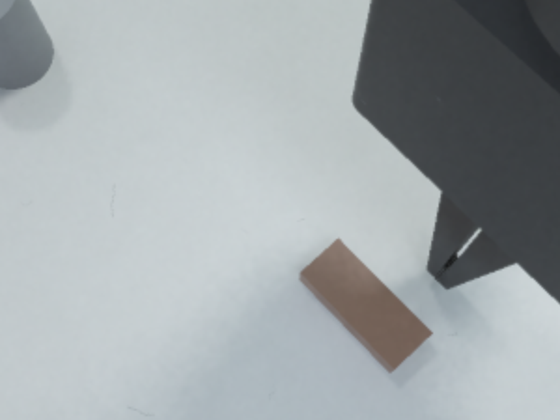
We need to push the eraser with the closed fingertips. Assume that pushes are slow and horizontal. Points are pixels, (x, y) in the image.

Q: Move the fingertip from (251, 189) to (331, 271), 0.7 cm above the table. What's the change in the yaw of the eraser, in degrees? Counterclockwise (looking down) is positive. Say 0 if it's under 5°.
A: 0
